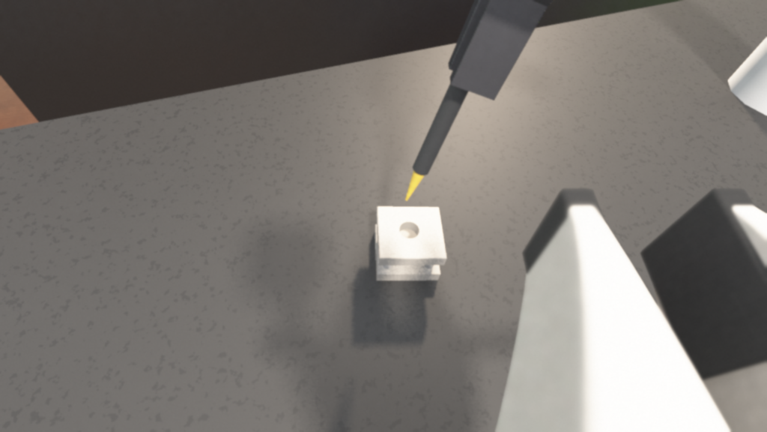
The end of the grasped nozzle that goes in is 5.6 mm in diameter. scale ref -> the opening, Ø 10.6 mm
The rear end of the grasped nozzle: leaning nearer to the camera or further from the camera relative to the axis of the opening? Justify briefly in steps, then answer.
If it were straight, the grasped nozzle would be seen about 39° from end-on
It's seen about 54° from end-on
Its rear end leans 54 - 39 = 15° further from the camera, so its tip points nearer to the camera
=> further
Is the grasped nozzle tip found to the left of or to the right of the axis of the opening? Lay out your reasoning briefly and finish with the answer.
Tip at (406, 199), opening at (409, 229)
Gap along the axis ≈ 23.2 mm
Pushed straight in, it lands at (400, 227)
Its miss has a component of 8.7 px to the left
Scale that way ≈ 1.95 px/mm
Offset = 8.7 / 1.95 = 4.5 mm
=> left
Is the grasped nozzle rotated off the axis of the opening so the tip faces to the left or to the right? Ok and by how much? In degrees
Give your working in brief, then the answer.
Tip at (406, 199)
50 mm back along its center line: (451, 104)
If it were straight, that would be at (422, 115)
The difference has a component of 25.9 px to the right
At about 2.67 px/mm, that's 25.9 / 2.67 = 9.7 mm
Its rear end leans asin(9.7 / 50) = 11° that way, so its tip points to the left
=> 11 degrees left
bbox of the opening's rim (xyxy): [399, 221, 419, 238]
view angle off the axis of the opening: 35 degrees
